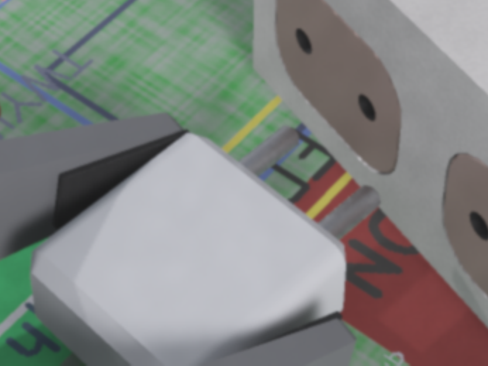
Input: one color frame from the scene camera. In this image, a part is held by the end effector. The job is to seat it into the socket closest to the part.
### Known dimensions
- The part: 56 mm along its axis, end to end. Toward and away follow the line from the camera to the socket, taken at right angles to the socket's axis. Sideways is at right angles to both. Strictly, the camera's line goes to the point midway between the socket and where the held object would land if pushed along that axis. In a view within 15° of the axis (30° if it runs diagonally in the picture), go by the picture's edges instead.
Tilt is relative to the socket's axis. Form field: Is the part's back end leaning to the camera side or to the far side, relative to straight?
The back end leans 7° to the camera side.
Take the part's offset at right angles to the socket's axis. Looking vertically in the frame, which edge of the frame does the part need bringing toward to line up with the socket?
The top edge
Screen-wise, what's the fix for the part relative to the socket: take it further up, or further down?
Take it further up on the screen.
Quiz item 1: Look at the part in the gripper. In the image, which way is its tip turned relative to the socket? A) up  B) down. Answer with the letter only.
A
